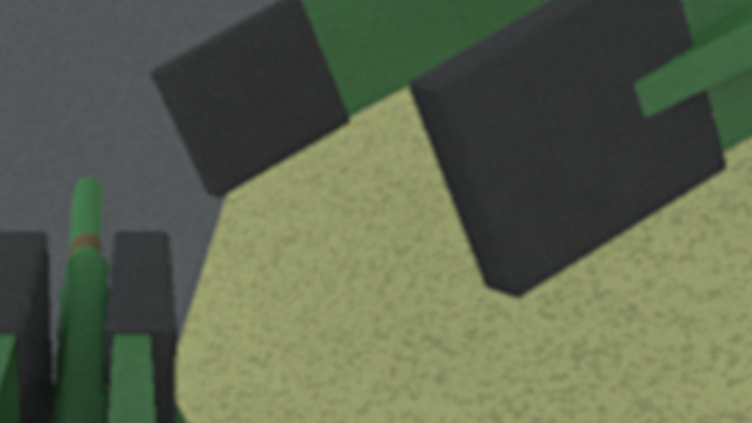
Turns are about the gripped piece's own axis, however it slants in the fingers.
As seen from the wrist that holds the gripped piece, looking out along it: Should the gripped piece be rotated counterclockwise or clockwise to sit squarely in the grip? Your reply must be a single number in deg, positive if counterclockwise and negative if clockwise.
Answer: +13
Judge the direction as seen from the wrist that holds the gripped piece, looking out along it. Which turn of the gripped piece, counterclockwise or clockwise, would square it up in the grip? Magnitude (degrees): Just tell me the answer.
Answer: counterclockwise, 13 degrees
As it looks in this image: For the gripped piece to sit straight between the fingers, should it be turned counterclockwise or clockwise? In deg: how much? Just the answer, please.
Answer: counterclockwise, 13 degrees
